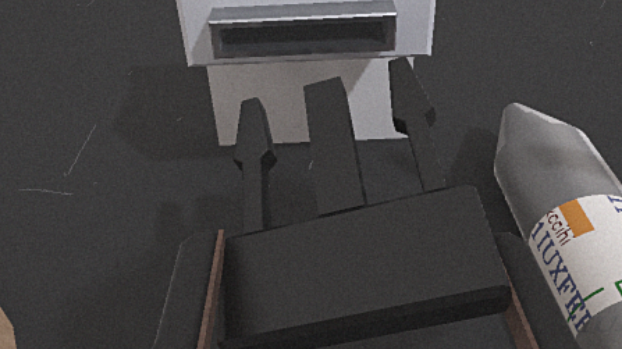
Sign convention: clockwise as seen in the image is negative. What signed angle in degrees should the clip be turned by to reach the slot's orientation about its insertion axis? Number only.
-15
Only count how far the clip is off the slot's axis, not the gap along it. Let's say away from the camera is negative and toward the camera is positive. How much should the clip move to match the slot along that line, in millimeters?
+1.1 mm
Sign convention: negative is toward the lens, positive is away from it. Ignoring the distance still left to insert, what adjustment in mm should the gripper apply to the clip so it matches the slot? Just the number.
-1.1
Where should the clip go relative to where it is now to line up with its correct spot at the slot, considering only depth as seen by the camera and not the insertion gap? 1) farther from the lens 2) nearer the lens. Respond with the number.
2
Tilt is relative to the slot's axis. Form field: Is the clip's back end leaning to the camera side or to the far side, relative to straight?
The back end leans 14° to the far side.
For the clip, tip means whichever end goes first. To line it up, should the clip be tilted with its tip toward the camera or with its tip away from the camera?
Tilt it 14° with its tip away from the camera.
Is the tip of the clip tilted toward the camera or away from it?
toward
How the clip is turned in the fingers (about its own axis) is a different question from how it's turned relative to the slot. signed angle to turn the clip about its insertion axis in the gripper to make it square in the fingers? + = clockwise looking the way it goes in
+17°
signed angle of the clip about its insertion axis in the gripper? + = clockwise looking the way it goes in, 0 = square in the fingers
-17°
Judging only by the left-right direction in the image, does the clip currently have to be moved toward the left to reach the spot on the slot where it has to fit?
Yes
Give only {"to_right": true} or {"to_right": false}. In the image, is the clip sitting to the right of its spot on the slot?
{"to_right": true}
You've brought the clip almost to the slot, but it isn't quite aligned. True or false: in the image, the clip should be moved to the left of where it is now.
True
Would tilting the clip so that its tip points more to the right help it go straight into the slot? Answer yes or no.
yes
